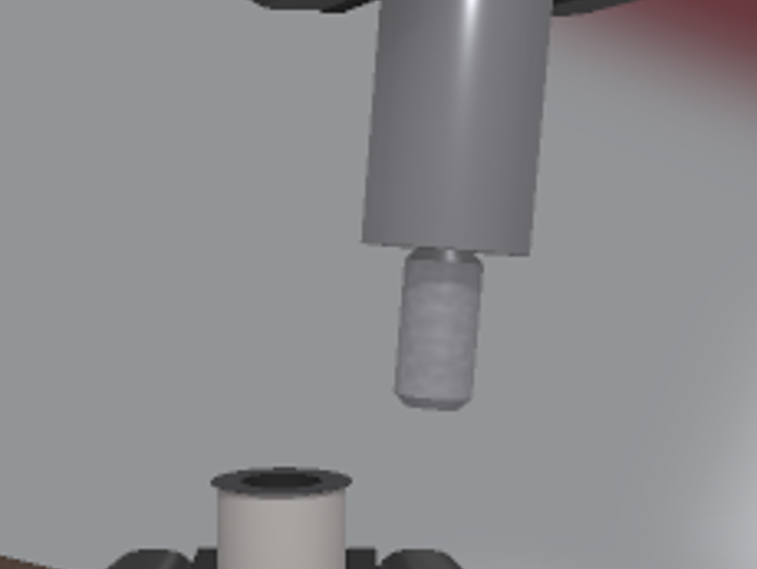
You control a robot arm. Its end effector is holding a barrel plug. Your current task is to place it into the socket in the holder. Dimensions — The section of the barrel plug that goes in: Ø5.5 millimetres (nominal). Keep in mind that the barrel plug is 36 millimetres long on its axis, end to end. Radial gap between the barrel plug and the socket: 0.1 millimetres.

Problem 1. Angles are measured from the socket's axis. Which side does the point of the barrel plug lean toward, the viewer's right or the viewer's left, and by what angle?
The viewer's left, 4°
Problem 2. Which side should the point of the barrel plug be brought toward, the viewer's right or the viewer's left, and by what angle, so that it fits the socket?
The viewer's right, 4°
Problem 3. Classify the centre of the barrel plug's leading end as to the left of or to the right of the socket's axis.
Right
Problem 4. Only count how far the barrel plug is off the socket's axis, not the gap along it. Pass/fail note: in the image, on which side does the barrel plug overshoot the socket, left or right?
Right
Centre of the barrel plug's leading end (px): (431, 407)
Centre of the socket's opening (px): (281, 481)
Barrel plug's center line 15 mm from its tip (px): (450, 191)
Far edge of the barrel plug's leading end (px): (430, 404)
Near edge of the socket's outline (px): (279, 489)
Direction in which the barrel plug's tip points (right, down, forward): [-0.08, 0.99, 0.09]
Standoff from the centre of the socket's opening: 5 mm
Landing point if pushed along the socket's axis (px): (431, 481)
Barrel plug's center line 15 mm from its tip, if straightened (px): (433, 190)
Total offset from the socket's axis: 11 mm
